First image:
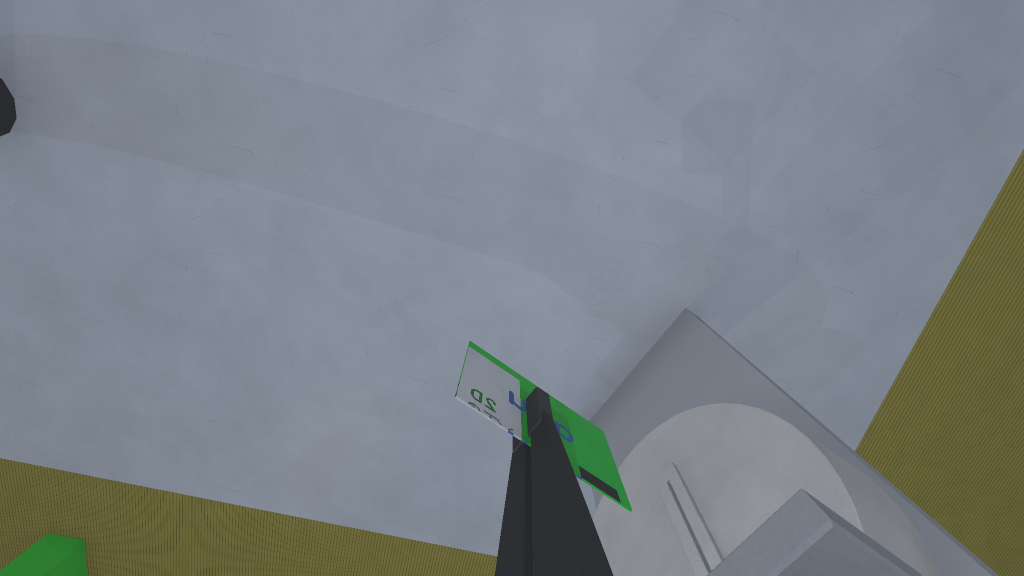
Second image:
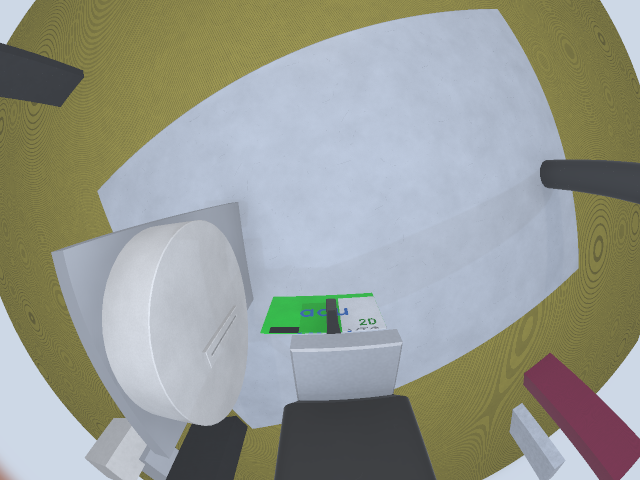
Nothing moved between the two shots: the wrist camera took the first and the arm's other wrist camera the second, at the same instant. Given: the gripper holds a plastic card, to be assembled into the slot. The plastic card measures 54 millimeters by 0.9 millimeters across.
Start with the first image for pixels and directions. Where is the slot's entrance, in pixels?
(688, 527)
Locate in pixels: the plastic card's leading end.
(615, 466)
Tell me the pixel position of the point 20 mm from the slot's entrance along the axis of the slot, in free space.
(651, 505)
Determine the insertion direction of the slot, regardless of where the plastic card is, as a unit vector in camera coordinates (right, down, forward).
[0.83, 0.54, 0.14]
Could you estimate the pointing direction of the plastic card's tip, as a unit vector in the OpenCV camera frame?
[0.80, 0.58, 0.15]
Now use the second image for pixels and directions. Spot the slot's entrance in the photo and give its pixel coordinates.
(225, 333)
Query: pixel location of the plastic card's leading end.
(267, 313)
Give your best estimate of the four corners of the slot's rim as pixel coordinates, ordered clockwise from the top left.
(235, 315), (236, 316), (212, 355), (212, 353)
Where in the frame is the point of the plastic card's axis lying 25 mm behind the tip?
(299, 312)
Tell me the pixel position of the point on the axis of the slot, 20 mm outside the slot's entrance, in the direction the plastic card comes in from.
(250, 333)
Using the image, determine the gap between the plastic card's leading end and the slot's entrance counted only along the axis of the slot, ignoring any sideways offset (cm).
2.89 cm
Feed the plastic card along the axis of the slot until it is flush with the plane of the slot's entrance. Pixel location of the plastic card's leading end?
(232, 313)
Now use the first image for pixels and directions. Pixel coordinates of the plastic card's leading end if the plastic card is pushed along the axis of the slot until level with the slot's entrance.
(664, 495)
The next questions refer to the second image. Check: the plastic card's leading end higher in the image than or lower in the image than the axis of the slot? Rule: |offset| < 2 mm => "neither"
higher
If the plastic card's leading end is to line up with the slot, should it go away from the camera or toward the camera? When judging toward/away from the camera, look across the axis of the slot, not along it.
toward
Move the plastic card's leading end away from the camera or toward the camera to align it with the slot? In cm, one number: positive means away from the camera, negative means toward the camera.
-1.62
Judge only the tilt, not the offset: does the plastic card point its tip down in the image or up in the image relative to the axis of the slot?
up
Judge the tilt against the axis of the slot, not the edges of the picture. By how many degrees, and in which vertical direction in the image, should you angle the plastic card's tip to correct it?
2° down
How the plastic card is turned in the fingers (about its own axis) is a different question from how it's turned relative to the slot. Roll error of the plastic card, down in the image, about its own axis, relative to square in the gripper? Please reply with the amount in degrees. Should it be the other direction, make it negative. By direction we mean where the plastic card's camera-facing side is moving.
0
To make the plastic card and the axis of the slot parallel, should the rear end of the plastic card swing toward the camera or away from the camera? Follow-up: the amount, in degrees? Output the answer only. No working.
toward, 1°
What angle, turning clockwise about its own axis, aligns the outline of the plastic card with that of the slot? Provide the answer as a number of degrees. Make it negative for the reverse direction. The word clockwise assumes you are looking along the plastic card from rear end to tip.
2
